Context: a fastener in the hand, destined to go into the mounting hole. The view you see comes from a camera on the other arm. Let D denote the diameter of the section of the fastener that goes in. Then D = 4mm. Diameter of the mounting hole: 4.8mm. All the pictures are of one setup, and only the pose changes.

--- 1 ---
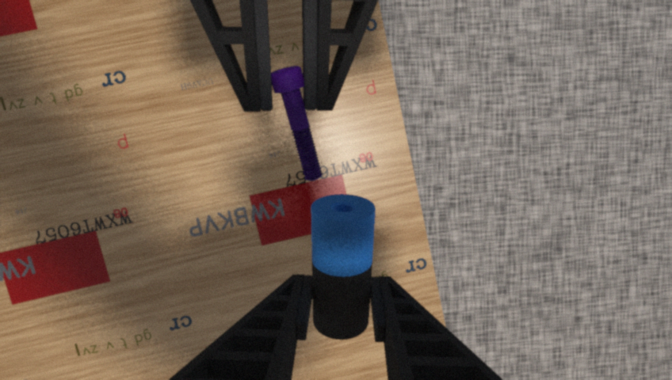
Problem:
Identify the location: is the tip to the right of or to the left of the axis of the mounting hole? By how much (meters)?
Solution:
Left, 0.0067 m
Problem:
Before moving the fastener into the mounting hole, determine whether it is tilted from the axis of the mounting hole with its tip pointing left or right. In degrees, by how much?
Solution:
Right, 13°
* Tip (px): (313, 176)
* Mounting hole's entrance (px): (343, 206)
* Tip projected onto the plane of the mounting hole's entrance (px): (314, 215)
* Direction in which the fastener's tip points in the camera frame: [0.22, 0.87, 0.44]

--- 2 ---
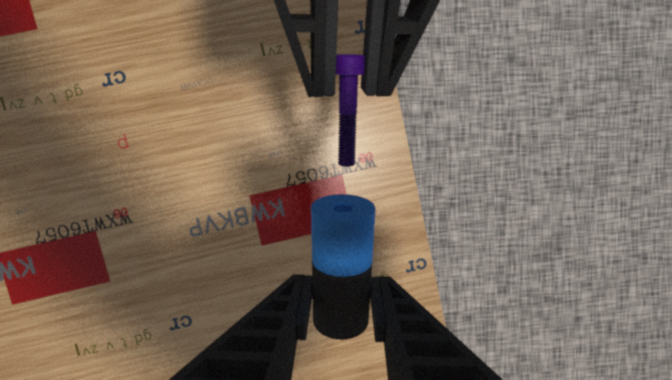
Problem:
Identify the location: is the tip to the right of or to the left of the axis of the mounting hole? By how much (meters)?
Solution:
Right, 0.0005 m
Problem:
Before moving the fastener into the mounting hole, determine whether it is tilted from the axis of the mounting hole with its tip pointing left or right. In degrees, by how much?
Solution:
0°
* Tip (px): (346, 164)
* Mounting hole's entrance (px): (343, 206)
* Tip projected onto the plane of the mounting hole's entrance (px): (345, 209)
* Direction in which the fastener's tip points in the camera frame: [-0.01, 0.92, 0.38]
